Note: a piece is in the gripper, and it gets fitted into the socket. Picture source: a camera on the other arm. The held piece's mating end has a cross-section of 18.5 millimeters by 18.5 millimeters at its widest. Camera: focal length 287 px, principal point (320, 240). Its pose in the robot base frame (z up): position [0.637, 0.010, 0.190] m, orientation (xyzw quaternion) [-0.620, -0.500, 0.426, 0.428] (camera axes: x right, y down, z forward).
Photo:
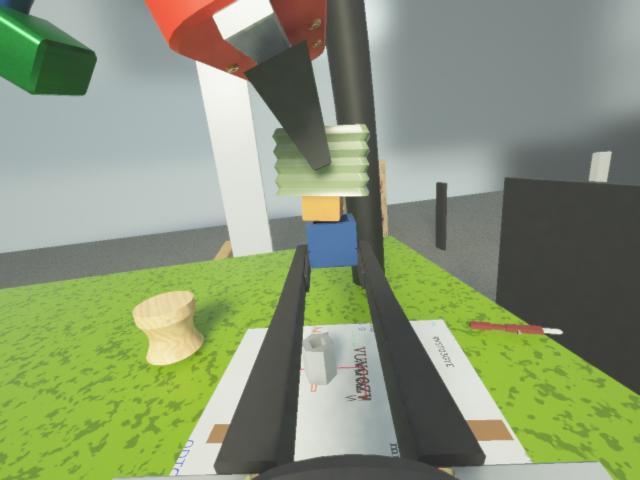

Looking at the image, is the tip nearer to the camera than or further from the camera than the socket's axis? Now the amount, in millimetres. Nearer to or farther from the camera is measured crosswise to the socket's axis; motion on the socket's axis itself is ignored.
Can't tell exactly from this view: probably between 15.0 mm nearer and 3.0 mm nearer. I'd look again from closer, or from another side.
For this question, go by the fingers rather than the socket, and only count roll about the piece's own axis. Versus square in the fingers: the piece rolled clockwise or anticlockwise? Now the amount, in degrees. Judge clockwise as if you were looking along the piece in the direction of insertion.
clockwise, 10 degrees
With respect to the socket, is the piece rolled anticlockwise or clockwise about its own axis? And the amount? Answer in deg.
clockwise, 9 degrees
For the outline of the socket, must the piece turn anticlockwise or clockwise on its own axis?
anticlockwise
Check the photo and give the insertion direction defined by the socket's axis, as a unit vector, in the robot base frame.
[0.00, -0.02, -1.00]
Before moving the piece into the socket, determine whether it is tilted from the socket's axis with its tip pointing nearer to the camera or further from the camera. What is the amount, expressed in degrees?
nearer, 1 degree
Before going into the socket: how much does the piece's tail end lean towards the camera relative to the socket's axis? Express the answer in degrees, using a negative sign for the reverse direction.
-1
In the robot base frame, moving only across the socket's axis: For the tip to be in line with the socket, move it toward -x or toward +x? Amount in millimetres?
-x, 4.8 mm
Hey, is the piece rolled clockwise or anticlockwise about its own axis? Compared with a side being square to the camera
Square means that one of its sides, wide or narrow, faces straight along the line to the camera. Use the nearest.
clockwise
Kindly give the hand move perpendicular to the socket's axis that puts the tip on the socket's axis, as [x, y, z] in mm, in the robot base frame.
[-4.8, 4.3, -0.1]
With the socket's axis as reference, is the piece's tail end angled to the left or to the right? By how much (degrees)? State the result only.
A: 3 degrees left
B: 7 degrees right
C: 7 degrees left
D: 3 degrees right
D
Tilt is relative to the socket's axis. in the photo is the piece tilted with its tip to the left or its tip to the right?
left
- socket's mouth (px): (330, 219)
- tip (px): (323, 217)
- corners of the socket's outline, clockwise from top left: (314, 216), (346, 214), (349, 221), (312, 224)
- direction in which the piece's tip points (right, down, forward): [0.02, 0.97, 0.26]
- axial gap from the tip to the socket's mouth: 2.2 mm
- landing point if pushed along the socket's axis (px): (324, 221)
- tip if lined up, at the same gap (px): (330, 215)
